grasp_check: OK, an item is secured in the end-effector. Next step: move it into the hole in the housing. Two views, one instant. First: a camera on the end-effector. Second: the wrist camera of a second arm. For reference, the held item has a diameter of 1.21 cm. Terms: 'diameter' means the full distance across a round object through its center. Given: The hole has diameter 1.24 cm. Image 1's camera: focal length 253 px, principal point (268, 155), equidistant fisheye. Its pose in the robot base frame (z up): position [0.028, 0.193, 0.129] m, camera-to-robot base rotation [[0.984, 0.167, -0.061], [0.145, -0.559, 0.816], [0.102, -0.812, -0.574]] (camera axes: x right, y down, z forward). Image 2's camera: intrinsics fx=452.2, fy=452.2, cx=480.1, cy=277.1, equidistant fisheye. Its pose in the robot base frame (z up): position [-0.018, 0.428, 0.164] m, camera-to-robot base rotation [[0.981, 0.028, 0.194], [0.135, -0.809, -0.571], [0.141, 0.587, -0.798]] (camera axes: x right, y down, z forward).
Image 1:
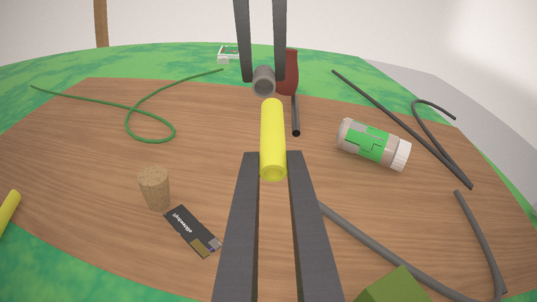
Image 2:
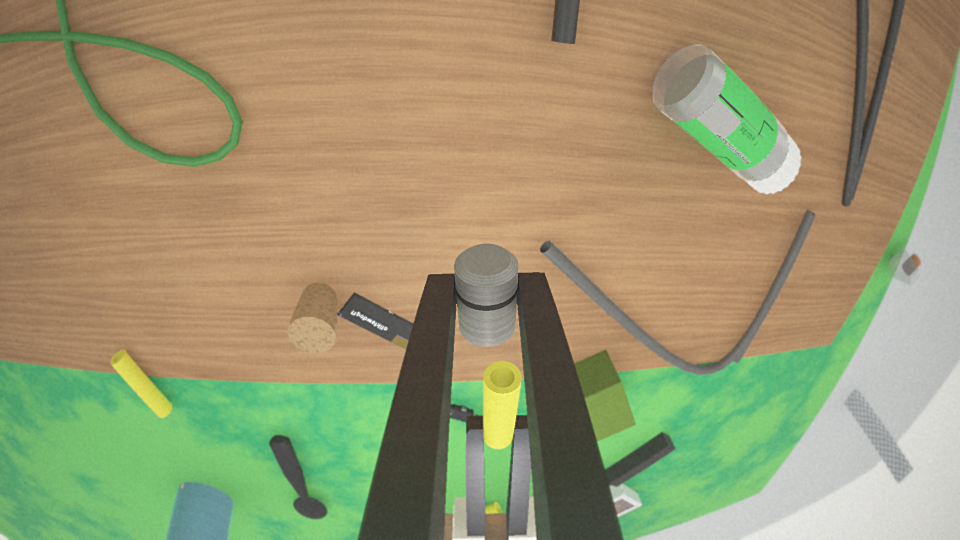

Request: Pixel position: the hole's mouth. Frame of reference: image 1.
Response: (263, 87)
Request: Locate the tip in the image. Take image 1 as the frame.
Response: (272, 106)
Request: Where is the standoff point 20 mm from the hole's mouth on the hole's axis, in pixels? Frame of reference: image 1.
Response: (263, 102)
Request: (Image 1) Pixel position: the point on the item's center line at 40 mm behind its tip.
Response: (273, 158)
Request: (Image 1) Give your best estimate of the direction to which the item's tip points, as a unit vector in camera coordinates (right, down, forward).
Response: [0.00, -0.72, 0.69]
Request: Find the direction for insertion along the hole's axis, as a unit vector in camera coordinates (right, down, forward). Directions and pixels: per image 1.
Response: [-0.02, -0.66, 0.75]
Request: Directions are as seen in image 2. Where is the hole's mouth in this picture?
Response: (487, 325)
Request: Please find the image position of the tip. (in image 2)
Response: (502, 377)
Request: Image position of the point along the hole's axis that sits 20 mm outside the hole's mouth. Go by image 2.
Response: (487, 368)
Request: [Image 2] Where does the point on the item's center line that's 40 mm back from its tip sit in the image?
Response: (498, 427)
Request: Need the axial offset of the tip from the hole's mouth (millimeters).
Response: 25.0 mm
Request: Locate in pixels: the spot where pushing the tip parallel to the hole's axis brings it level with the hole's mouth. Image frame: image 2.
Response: (503, 325)
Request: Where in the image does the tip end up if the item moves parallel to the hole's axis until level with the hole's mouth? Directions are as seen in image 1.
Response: (270, 87)
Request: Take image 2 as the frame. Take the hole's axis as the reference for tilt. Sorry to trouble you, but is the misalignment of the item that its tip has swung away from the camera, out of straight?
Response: No
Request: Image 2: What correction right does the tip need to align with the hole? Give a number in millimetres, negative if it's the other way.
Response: -4.6
